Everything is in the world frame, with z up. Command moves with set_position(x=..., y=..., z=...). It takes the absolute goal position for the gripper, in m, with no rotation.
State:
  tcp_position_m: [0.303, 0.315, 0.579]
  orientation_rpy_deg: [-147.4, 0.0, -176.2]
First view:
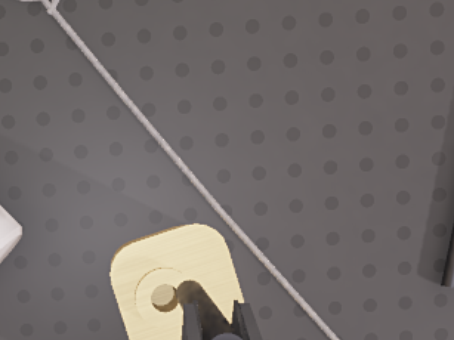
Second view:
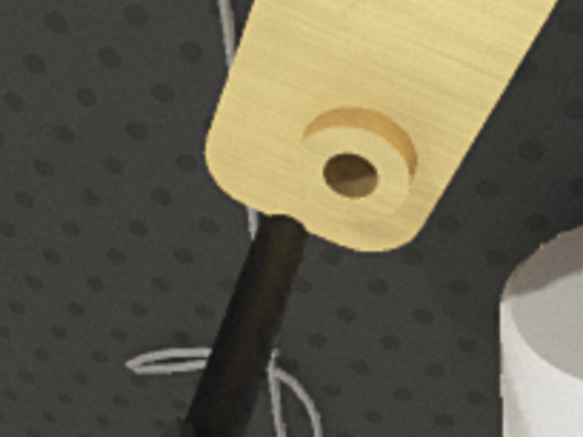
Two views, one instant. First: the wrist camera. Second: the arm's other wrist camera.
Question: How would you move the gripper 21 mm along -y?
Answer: set_position(x=0.303, y=0.294, z=0.579)
